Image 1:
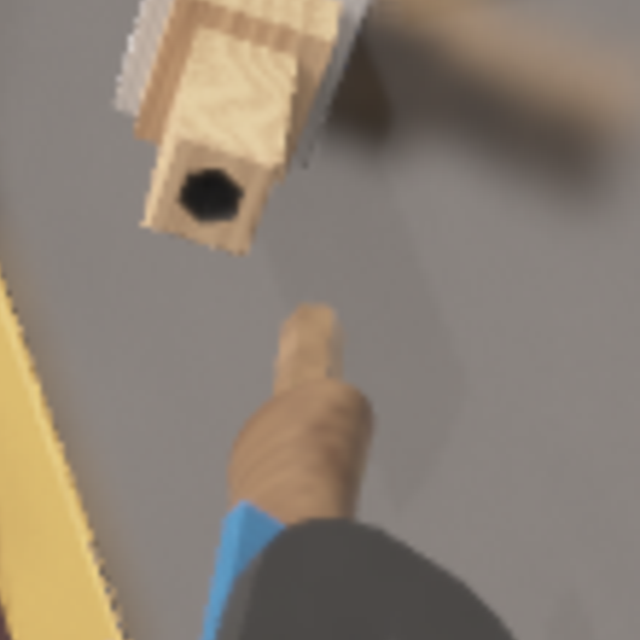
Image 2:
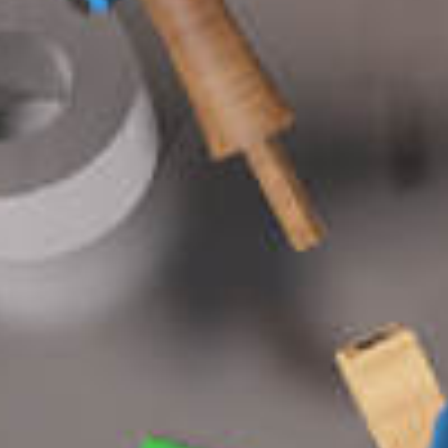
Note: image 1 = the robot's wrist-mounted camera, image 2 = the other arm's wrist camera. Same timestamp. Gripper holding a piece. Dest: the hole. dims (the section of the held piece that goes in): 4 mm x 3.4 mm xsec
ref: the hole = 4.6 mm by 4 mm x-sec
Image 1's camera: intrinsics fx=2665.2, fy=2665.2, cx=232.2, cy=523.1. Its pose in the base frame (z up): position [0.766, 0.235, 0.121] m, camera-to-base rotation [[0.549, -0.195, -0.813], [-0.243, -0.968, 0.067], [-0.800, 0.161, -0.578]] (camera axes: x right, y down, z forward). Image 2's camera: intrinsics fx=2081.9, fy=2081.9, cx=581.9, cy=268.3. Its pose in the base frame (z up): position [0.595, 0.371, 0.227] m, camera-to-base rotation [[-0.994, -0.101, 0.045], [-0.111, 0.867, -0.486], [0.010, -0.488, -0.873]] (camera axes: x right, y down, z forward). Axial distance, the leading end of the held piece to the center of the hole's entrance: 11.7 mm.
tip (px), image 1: [314, 328]
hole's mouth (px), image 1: [210, 196]
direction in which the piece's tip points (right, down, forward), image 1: [0.08, -0.57, 0.81]
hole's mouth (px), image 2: [372, 340]
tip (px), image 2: [311, 242]
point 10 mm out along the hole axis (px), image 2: [334, 261]
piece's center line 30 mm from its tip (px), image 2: [186, 7]
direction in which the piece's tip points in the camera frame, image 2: [0.43, 0.87, 0.24]
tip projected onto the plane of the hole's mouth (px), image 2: [354, 333]
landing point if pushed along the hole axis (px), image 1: [326, 230]

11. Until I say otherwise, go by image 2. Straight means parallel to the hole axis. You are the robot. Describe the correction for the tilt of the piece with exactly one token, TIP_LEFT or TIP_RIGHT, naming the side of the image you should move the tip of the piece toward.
TIP_LEFT

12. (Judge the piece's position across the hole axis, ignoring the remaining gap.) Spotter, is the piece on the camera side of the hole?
No

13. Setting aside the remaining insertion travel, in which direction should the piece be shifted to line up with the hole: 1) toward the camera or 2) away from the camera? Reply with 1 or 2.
1

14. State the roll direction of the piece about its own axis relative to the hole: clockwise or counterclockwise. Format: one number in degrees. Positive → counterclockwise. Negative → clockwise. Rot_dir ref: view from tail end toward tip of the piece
-18

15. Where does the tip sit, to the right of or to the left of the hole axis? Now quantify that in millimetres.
left, 1 mm

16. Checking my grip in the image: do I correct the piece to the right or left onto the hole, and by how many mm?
Right, 1 mm
